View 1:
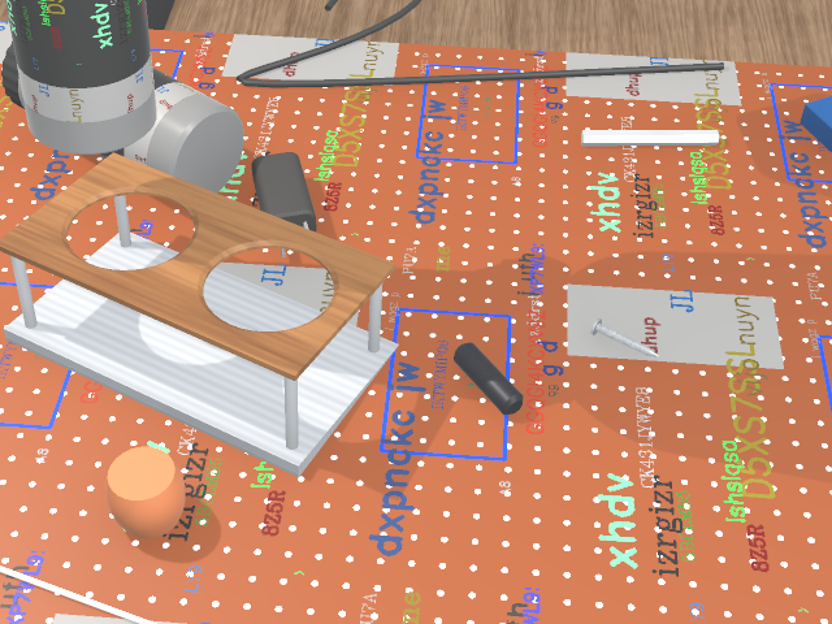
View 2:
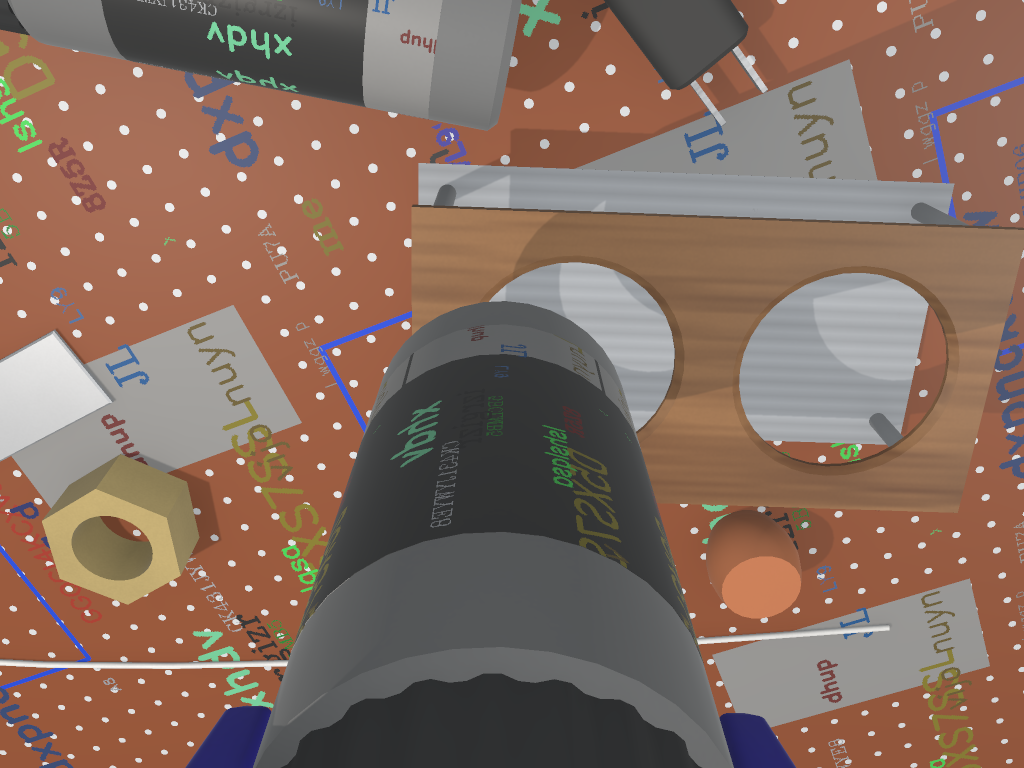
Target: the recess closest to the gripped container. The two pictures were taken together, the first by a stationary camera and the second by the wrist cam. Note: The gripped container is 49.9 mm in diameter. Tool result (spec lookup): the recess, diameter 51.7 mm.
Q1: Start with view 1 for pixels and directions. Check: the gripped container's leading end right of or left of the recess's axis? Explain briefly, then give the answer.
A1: Leading end at [93, 121], recess at [130, 227]
Gap along the axis ≈ 42.9 mm
Pushed straight in, it lands at [105, 207]
Its miss has a component of 22.2 px left
Scale that way ≈ 2.46 px/mm
Offset = 22.2 / 2.46 = 9.0 mm
Answer: left
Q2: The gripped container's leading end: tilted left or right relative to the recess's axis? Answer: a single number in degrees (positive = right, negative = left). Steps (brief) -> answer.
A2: Leading end at [93, 121]
30 mm back along its center line: [84, 55]
If it were straight, that would be at [84, 55]
The difference has a component of 0.0 px left
At about 2.7 px/mm, that's 0.0 / 2.7 = 0.0 mm
Its back end leans asin(0.0 / 30) = 0° that way
Answer: 0
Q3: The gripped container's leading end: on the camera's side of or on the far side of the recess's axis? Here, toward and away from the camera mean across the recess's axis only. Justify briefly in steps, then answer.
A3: View 1: leading end at [93, 121], recess at [130, 227]
View 2: leading end at [501, 416], recess at [571, 366]
Let g be the gap along the axis, d the offset away from view 1's camera, and s the offset to the right in view 1
s ≈ -9.0 mm
In view 1 it looks 43.2 mm out along the axis: 0.79 g + 0.62 d + 0.01 s = 43.2
In view 2 it looks 7.7 mm out along the axis: 0.37 g - 0.8 d - 0.47 s = 7.7
Solving: g = 42.7 mm, d = 15.4 mm
Answer: far side
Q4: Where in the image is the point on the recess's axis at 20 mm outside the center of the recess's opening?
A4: [125, 188]
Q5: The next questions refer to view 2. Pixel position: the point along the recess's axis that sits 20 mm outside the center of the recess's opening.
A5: [576, 397]
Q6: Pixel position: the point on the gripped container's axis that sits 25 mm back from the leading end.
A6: [500, 474]
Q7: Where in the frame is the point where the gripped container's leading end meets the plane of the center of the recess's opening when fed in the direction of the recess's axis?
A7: [502, 344]
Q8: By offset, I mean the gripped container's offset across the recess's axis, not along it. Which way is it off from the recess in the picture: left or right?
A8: Left
